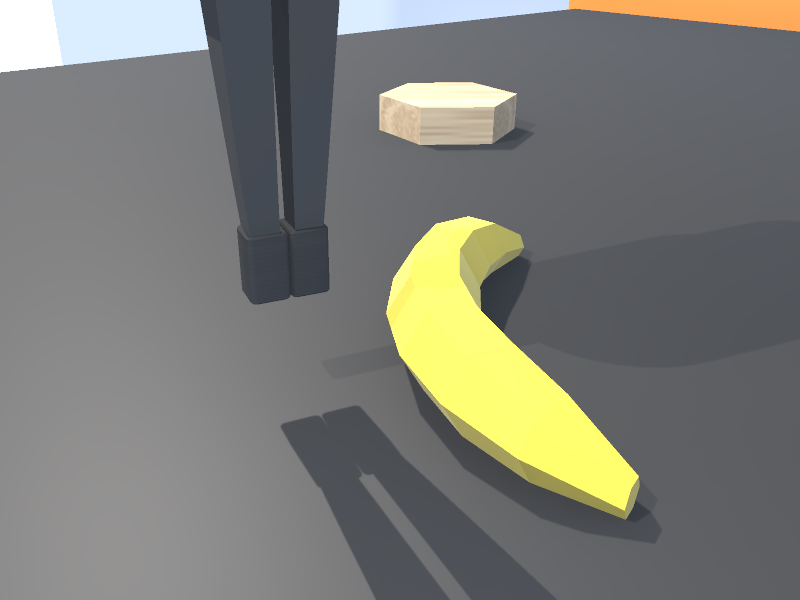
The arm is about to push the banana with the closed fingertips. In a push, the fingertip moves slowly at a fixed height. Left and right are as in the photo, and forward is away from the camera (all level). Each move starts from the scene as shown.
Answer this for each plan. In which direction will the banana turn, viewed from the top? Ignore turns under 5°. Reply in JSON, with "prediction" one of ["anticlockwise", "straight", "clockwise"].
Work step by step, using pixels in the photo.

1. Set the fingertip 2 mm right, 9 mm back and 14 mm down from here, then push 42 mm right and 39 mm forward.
Center of mass: (464, 315)
Path: (290, 354) to (442, 291)
Looking along the push, its line passes 13 mm left of the center of mass.
Pushing on the left turns it clockwise.
Answer: {"prediction": "clockwise"}

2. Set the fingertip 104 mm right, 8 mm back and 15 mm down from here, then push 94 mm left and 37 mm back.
Center of mass: (464, 315)
Path: (674, 358) to (308, 438)
Looking along the push, its line passes 44 mm left of the center of mass.
Pushing on the left turns it clockwise.
Answer: {"prediction": "clockwise"}
